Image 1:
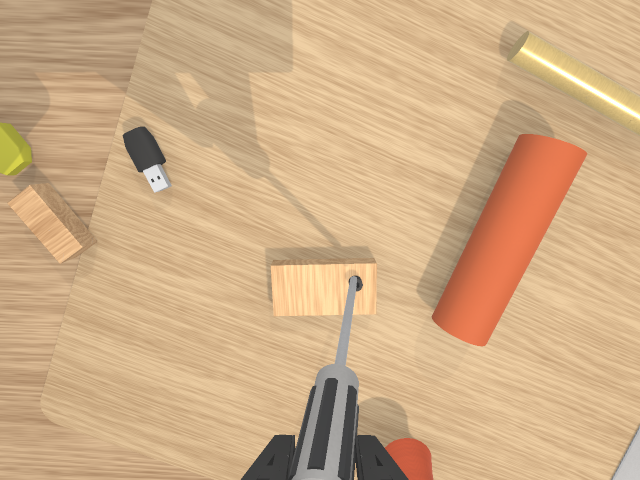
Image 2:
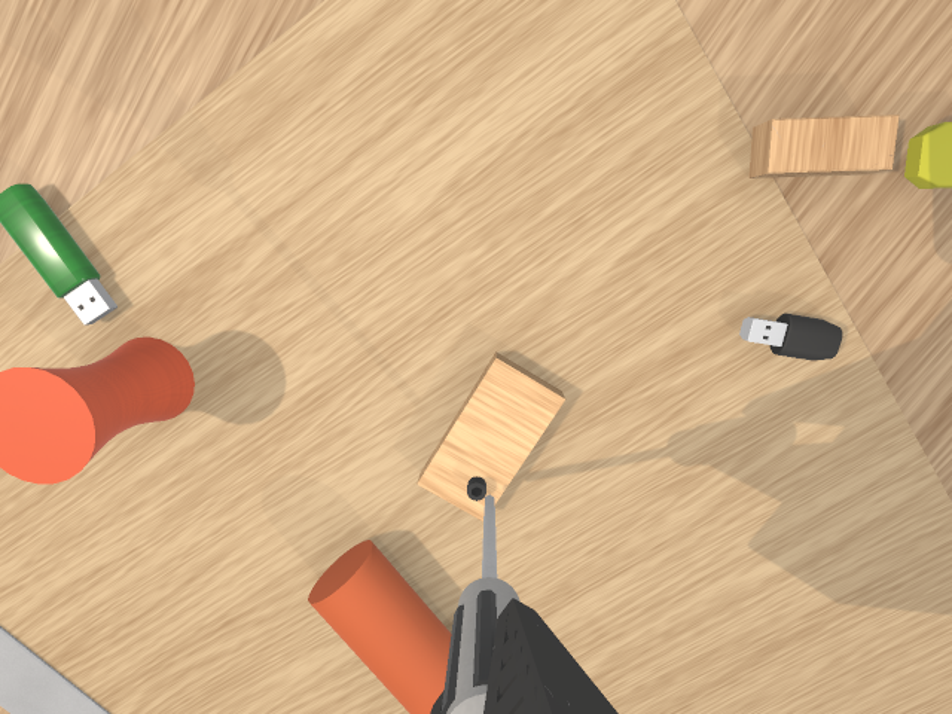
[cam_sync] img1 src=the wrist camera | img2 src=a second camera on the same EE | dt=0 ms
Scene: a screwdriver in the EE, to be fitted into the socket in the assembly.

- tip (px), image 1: (353, 278)
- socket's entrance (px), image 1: (356, 285)
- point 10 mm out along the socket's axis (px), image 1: (357, 292)
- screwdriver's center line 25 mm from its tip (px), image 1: (350, 302)
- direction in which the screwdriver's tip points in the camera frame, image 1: [0.16, -0.32, 0.94]
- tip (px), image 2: (489, 499)
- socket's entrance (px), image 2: (476, 491)
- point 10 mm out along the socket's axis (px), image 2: (475, 505)
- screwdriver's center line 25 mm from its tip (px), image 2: (489, 524)
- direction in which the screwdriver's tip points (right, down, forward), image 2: [0.03, -0.03, 1.00]
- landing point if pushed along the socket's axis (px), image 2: (489, 495)
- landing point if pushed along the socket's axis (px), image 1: (353, 276)
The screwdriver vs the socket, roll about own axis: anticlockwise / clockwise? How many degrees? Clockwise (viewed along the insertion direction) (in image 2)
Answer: Hard to tell from this view: somewhere between 21 degrees clockwise and 13 degrees anticlockwise. I'd look again from closer, or from another side.
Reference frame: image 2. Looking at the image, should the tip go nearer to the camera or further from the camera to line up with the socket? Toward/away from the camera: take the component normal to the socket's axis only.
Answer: nearer
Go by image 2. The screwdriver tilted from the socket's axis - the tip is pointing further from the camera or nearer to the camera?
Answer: further
